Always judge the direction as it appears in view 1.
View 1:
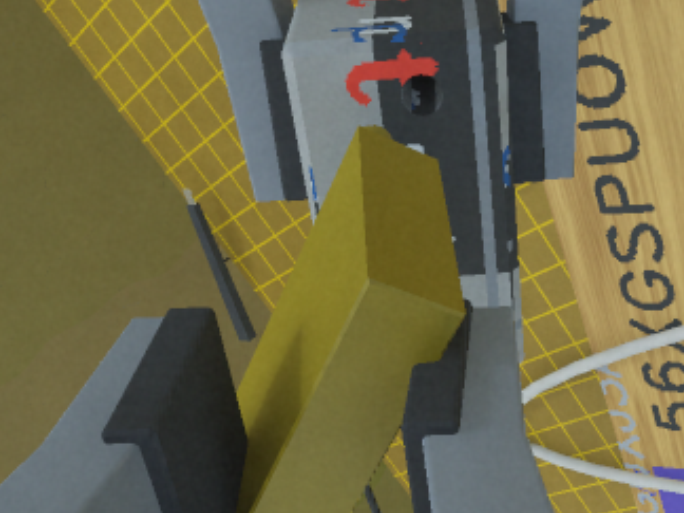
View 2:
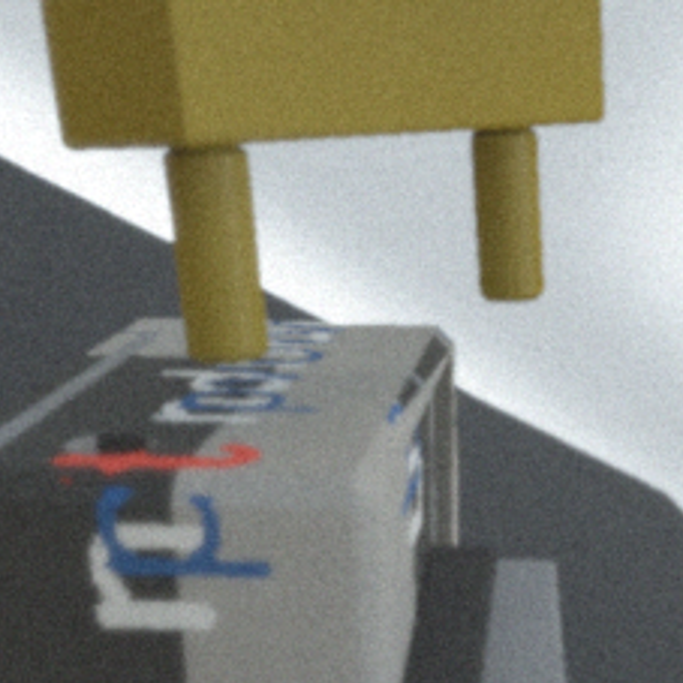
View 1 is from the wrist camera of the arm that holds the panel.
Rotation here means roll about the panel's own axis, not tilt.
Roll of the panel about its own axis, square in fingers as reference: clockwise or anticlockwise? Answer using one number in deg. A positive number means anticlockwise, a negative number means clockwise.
-31
